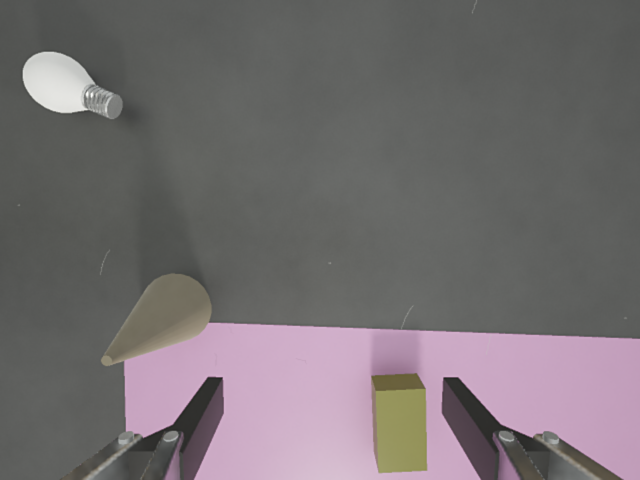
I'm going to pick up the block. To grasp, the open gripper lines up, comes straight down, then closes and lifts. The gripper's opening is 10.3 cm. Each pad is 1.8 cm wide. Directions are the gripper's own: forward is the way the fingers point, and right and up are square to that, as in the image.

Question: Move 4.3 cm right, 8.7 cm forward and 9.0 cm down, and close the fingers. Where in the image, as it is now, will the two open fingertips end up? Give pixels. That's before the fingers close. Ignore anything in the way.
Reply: (315, 442) and (451, 442)

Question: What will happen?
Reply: It's held firmly, and lifts cleanly.
